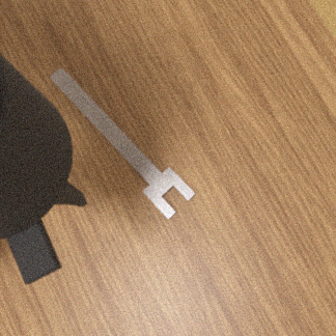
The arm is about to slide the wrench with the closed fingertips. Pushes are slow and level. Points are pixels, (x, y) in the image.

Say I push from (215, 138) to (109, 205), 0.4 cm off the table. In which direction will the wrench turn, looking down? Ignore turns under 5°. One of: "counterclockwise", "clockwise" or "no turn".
clockwise
